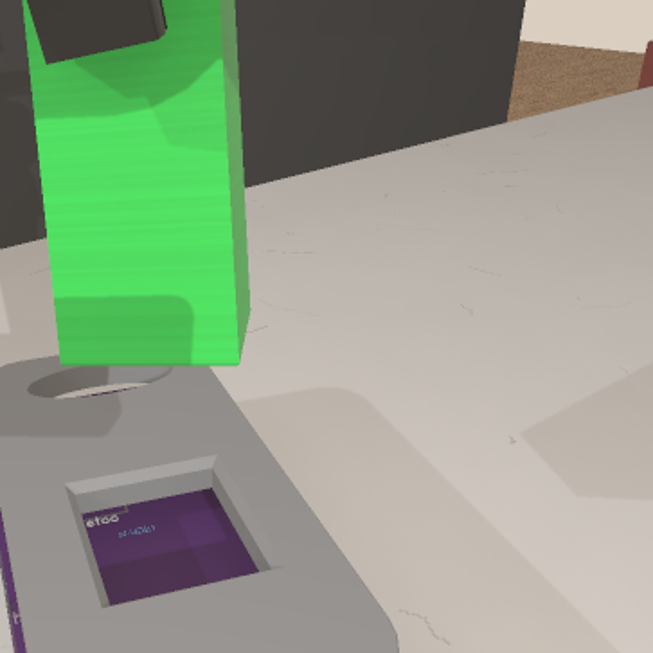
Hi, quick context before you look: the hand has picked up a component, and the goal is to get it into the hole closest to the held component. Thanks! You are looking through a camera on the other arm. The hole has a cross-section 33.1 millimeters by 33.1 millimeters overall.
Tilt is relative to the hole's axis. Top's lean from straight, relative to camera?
10.7° away from the camera.
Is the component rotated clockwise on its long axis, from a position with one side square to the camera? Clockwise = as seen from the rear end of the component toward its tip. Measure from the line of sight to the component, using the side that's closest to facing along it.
yes
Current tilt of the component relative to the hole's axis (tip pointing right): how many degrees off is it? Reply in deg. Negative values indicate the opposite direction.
3.3
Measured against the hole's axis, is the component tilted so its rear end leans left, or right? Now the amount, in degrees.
left, 3.3°
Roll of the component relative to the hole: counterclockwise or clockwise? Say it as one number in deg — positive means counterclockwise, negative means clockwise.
-26.5
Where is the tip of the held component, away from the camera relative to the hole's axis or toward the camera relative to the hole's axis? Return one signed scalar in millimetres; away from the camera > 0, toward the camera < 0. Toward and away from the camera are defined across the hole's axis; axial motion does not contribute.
2
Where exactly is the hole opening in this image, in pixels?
[166, 522]
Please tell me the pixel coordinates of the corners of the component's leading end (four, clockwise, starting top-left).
[104, 315], [248, 313], [236, 366], [64, 366]
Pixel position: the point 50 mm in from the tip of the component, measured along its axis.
[142, 72]
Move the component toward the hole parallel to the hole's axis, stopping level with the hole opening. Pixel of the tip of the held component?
[165, 517]
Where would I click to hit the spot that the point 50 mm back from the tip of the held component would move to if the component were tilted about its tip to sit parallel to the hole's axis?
[158, 76]
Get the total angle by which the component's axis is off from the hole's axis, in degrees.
11.2°
